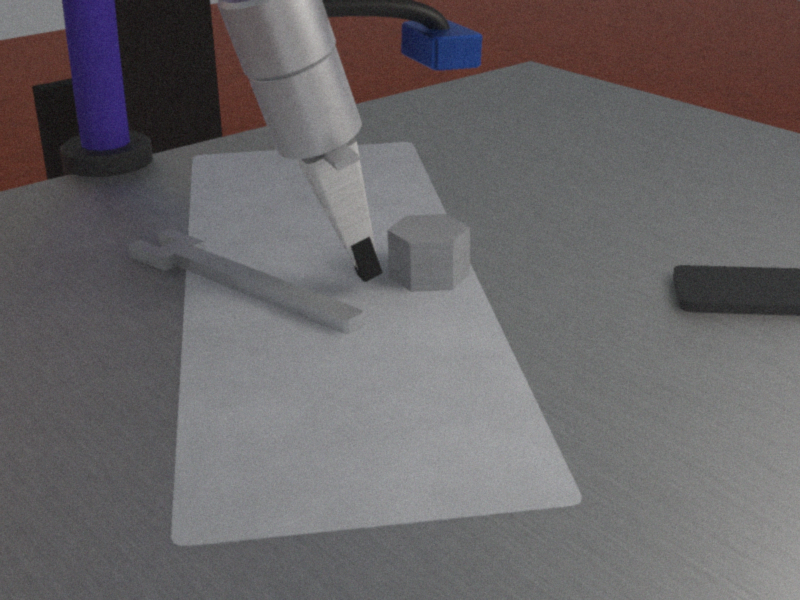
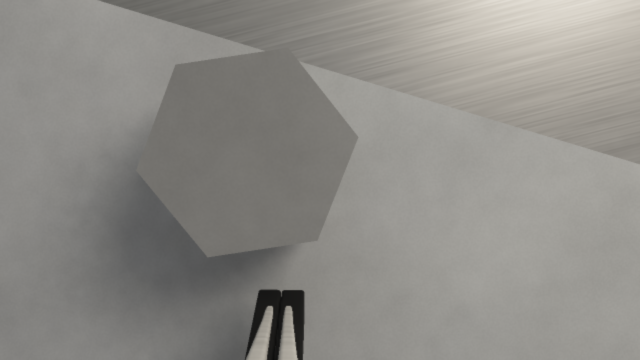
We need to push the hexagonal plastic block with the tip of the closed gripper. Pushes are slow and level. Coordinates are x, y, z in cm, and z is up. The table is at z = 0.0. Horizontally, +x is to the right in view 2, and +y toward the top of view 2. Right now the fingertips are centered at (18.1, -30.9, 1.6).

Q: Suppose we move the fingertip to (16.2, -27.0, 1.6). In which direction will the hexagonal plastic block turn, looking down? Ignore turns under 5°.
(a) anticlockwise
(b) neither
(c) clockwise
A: c

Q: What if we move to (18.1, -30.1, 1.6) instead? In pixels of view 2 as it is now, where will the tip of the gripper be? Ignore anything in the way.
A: (281, 286)
